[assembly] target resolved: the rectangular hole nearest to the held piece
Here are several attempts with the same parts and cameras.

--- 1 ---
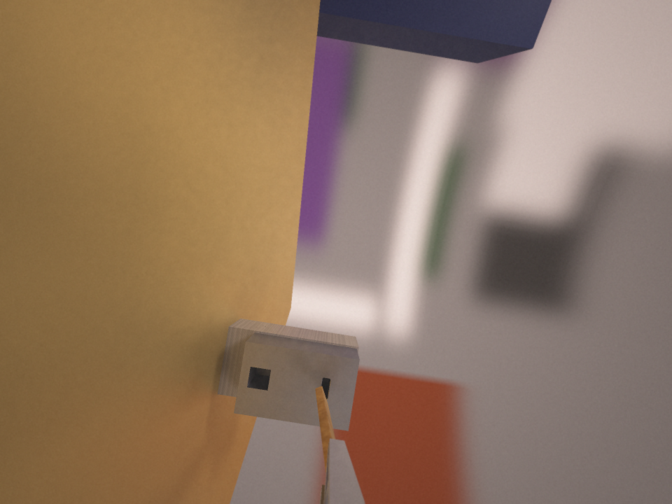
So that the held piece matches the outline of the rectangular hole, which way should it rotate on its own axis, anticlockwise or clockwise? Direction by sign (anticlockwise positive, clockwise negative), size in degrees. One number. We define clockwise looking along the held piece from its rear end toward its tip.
-27
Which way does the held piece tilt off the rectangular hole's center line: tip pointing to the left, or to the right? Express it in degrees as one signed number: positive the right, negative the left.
-6
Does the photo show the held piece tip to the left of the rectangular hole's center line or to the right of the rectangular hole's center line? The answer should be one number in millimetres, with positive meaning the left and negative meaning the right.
1.7
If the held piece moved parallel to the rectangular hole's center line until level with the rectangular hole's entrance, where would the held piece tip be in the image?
[322, 388]
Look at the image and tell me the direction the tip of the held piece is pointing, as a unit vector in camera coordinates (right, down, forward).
[-0.12, 0.07, 0.99]

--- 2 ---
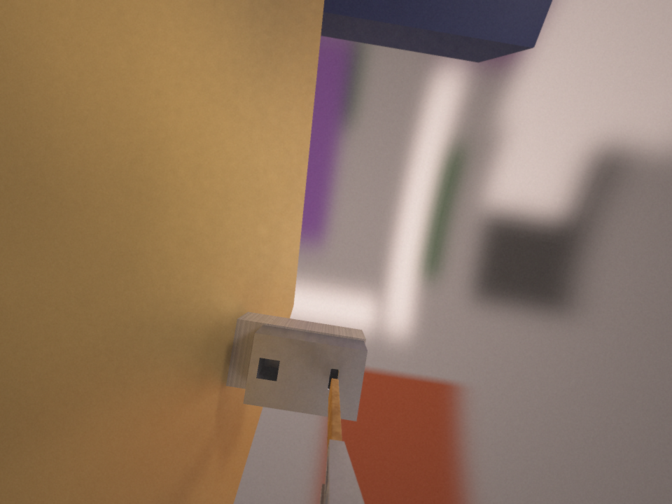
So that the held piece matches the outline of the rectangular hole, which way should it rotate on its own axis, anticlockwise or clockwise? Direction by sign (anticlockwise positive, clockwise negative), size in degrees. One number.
0
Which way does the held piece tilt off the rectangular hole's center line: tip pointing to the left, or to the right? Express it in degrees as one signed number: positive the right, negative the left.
0
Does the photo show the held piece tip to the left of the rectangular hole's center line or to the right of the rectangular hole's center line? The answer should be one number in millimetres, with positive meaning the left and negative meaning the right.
0.0
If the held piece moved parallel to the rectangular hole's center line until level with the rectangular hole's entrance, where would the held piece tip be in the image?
[333, 379]
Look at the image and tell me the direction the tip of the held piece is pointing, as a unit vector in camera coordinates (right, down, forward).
[-0.01, 0.02, 1.00]

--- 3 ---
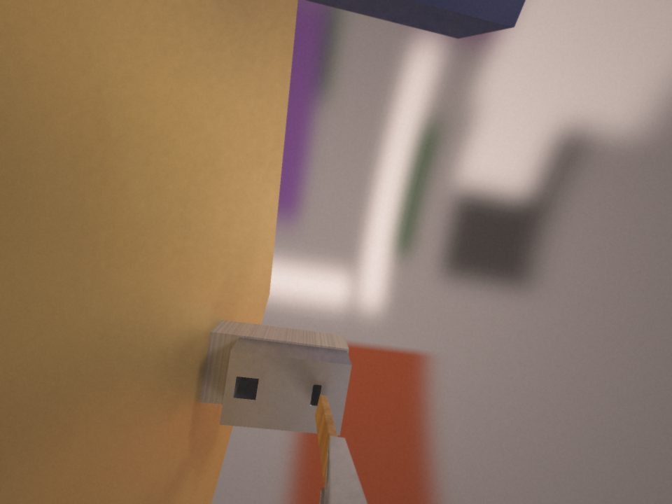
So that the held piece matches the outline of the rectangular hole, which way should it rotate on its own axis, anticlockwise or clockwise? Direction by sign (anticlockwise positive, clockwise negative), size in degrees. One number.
6
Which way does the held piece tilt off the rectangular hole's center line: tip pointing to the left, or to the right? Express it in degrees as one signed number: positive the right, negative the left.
-2
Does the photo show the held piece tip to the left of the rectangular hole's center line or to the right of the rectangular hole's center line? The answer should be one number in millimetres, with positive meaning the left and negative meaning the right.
-2.5
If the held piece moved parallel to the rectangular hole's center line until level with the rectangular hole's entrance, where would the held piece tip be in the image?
[320, 400]
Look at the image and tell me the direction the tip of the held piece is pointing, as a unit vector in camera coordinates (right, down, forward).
[-0.12, 0.14, 0.98]

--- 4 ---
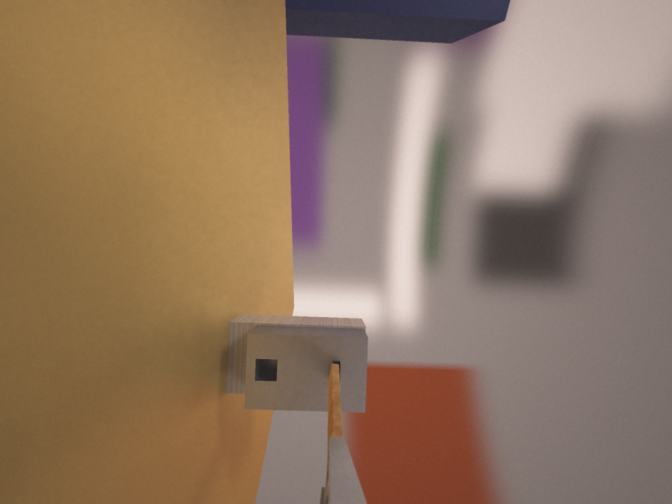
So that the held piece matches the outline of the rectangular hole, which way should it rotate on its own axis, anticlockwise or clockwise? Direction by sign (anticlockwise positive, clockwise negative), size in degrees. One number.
7
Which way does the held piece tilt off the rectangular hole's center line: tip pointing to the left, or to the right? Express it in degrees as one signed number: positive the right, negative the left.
0
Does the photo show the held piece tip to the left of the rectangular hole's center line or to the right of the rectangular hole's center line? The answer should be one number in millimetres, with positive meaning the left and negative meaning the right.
1.4
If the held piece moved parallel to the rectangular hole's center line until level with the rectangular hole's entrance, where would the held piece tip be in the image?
[333, 370]
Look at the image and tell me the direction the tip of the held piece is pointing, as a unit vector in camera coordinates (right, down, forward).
[-0.02, -0.10, 0.99]

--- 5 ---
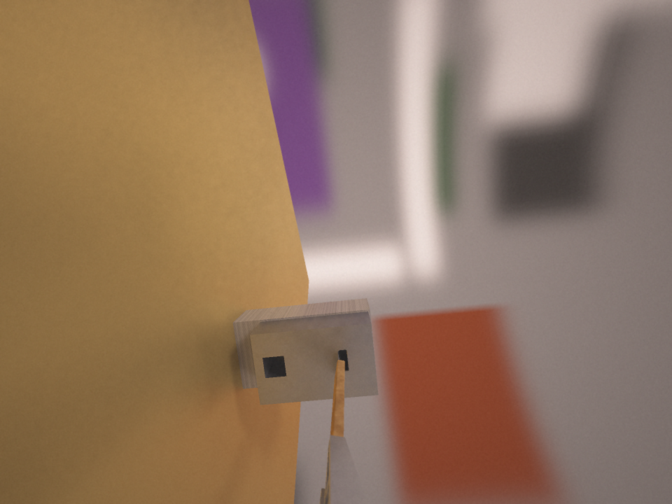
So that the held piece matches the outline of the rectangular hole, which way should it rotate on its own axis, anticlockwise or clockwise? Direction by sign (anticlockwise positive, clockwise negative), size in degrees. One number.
15
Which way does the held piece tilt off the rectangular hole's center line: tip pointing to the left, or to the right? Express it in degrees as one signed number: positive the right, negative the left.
1
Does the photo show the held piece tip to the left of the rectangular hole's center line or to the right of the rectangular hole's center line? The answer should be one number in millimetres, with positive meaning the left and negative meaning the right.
2.2
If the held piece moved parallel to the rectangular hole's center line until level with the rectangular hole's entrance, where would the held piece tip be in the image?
[339, 366]
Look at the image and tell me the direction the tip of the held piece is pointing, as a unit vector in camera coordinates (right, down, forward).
[0.04, -0.13, 0.99]

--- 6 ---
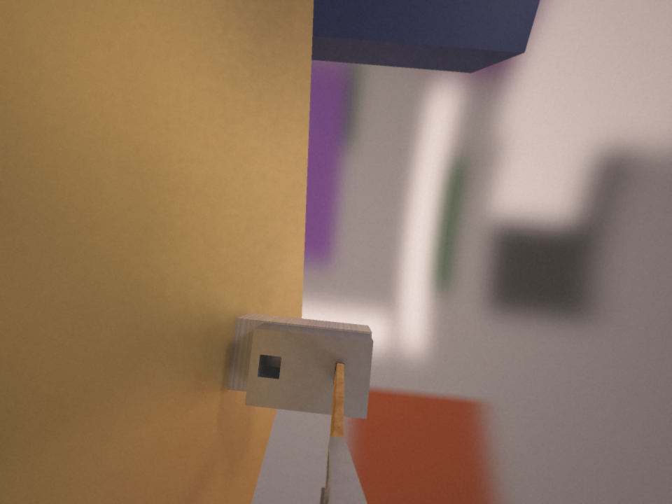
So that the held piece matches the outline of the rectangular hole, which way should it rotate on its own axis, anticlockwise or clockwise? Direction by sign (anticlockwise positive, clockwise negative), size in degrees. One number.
3
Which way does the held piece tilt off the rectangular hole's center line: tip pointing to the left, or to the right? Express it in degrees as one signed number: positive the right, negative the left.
1
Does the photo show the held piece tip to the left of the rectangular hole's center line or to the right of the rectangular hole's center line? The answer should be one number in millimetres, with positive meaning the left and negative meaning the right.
-0.1
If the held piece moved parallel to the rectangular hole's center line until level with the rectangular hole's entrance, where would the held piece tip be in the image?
[339, 371]
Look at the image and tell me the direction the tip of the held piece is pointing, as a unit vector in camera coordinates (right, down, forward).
[0.03, -0.11, 0.99]

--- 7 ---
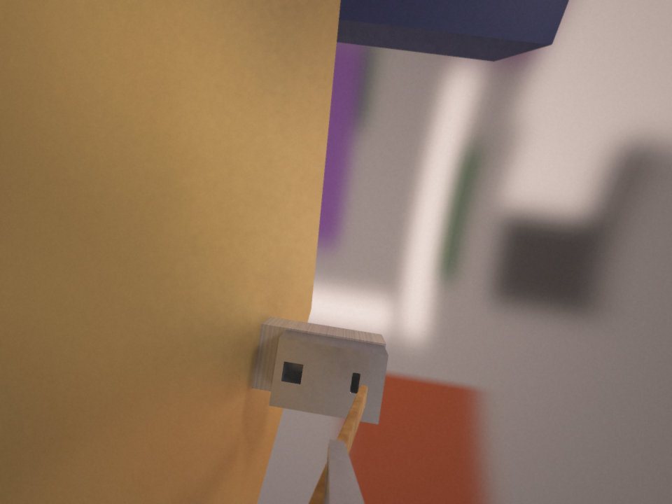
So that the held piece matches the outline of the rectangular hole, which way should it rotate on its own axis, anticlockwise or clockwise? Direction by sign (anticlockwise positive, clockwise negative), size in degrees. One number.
1
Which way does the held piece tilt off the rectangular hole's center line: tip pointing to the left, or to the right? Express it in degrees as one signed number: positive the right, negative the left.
12
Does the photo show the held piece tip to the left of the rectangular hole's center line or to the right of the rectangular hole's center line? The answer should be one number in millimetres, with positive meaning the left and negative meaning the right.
-4.0
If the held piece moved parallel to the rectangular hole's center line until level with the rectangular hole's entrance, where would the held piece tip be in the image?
[361, 381]
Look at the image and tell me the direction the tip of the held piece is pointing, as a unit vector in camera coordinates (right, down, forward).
[0.25, 0.06, 0.97]

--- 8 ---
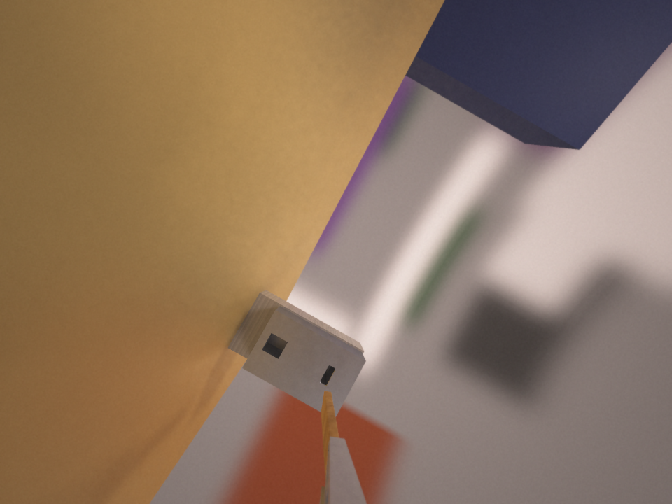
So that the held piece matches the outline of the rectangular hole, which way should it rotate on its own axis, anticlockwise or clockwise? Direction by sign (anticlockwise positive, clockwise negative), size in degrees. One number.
-20
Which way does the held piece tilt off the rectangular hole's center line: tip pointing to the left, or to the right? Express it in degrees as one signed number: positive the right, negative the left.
-2
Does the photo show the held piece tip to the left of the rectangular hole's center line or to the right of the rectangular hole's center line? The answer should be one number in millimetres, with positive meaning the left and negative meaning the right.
1.4
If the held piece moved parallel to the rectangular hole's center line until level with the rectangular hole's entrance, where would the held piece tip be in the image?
[325, 382]
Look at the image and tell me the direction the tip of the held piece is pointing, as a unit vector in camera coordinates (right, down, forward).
[-0.08, 0.11, 0.99]
